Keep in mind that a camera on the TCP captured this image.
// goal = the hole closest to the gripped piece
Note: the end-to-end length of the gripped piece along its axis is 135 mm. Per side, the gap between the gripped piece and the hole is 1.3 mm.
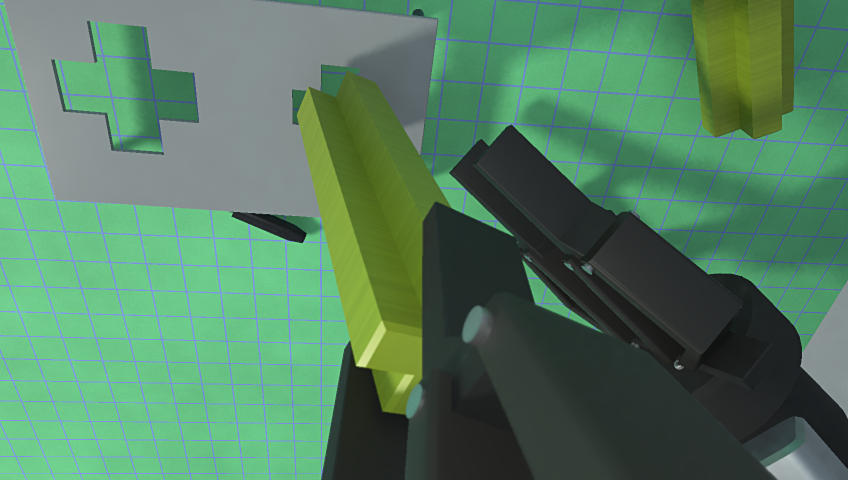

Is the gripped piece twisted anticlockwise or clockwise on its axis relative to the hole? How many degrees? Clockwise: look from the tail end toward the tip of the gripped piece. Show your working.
Across its tip, its midline runs from [305, 100] to [379, 129]
Matched to the hole, that would run from [302, 114] to [383, 116]
So it's rolled about 21° clockwise
Answer: 21 degrees clockwise

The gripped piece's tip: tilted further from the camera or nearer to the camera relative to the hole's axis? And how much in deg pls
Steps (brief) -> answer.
Tip at [343, 115]
50 mm back along its center line: [367, 173]
If it were straight, that would be at [335, 175]
The difference has a component of 6.0 px nearer to the camera
At about 2.8 px/mm, that's 6.0 / 2.8 = 2.1 mm
Its tail end leans asin(2.1 / 50) = 2° that way, so its tip points further from the camera
Answer: 2 degrees further

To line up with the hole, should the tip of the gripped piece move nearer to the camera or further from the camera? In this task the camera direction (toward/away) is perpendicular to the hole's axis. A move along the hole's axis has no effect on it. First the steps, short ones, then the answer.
Tip at [343, 115], hole at [338, 111]
Gap along the axis ≈ 7.9 mm
Pushed straight in, it lands at [344, 107]
Its miss has a component of 4.5 px nearer to the camera
Scale that way ≈ 2.37 px/mm
Offset = 4.5 / 2.37 = 1.9 mm
Answer: Further

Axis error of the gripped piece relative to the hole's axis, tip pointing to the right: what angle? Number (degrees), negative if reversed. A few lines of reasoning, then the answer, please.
Tip at [343, 115]
50 mm back along its center line: [367, 173]
If it were straight, that would be at [335, 175]
The difference has a component of 31.1 px to the right
At about 3.18 px/mm, that's 31.1 / 3.18 = 9.8 mm
Its tail end leans asin(9.8 / 50) = 11° that way, so its tip points to the left
Answer: -11

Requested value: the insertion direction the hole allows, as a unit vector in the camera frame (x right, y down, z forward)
[-0.06, -0.56, 0.83]

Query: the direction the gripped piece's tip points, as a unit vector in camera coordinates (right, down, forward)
[-0.26, -0.54, 0.80]

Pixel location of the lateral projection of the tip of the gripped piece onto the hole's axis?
[337, 119]
